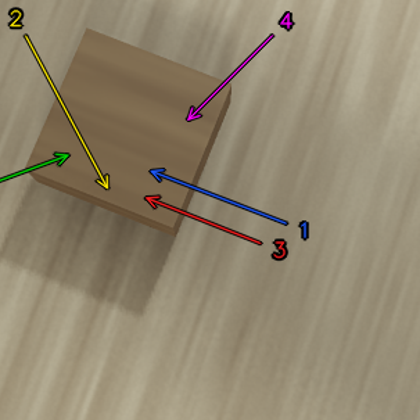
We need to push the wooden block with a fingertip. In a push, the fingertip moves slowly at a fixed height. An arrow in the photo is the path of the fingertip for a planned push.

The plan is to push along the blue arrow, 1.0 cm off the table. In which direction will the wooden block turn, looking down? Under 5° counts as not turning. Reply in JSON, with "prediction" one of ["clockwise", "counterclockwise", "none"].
{"prediction": "clockwise"}
